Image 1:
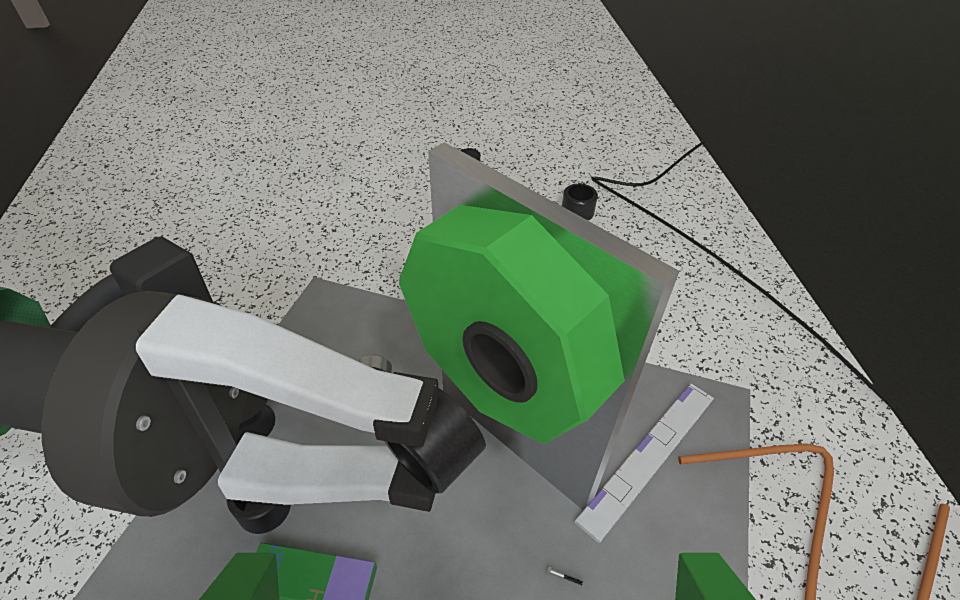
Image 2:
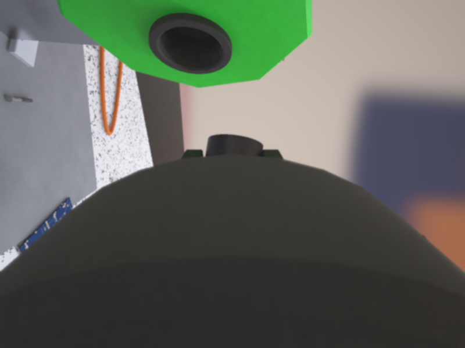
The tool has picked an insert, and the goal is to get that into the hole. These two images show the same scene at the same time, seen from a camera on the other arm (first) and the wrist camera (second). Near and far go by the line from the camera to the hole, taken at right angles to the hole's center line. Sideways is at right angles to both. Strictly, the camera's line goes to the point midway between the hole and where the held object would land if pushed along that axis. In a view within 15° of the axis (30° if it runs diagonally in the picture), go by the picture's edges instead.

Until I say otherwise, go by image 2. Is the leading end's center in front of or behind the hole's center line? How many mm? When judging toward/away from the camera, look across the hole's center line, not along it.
16.1 mm behind

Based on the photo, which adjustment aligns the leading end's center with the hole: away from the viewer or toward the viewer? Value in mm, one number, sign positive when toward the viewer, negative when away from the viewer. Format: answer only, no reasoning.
16.1

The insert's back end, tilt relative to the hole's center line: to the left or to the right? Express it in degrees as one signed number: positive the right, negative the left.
-5

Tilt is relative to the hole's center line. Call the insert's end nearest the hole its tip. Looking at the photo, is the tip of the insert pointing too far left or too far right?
It's pointing too far right.
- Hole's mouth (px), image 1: [495, 365]
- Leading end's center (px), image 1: [453, 417]
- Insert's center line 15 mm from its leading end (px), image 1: [424, 446]
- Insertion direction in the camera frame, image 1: [0.69, -0.53, 0.49]
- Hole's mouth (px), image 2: [191, 51]
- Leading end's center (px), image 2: [235, 143]
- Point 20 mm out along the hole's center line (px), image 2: [188, 87]
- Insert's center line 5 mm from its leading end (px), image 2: [234, 151]
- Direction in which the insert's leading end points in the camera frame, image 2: [0.14, -0.98, 0.15]
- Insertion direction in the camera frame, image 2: [0.05, -0.99, 0.15]
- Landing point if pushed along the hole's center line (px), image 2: [238, 73]
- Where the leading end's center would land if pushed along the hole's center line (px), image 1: [529, 349]
